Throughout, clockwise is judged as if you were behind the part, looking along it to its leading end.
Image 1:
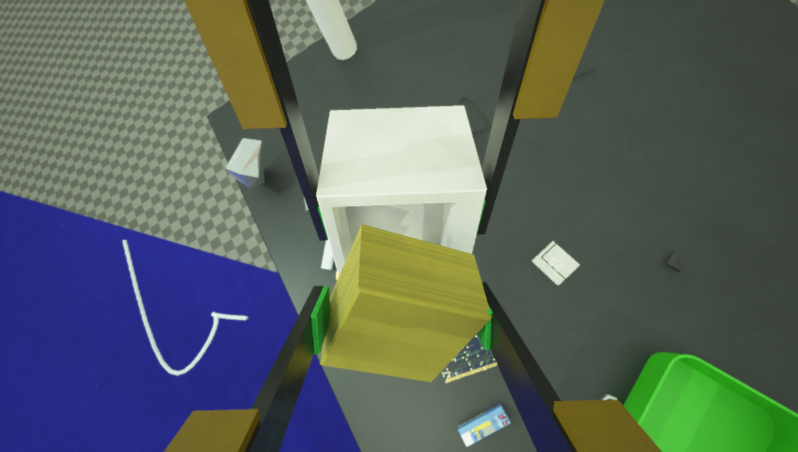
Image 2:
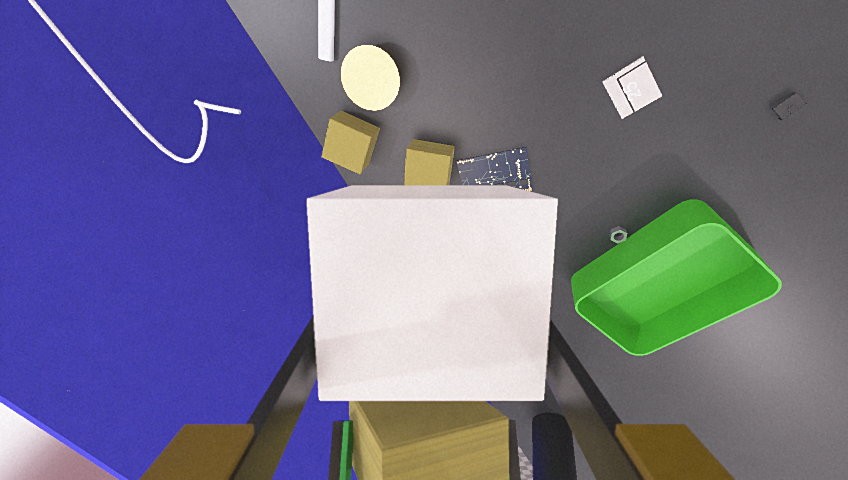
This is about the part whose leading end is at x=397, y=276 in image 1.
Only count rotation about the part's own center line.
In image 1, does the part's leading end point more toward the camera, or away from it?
Away
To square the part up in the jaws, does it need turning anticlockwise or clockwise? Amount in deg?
Anticlockwise, 22 degrees
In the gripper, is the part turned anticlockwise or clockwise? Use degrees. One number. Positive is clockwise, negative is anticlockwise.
22
